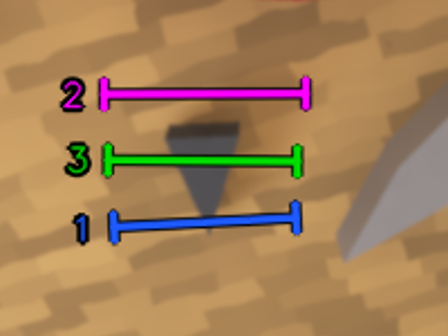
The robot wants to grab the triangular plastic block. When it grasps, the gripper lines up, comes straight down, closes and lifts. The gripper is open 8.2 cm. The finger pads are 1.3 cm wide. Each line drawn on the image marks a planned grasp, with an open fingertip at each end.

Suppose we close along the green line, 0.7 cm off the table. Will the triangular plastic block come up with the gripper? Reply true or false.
true
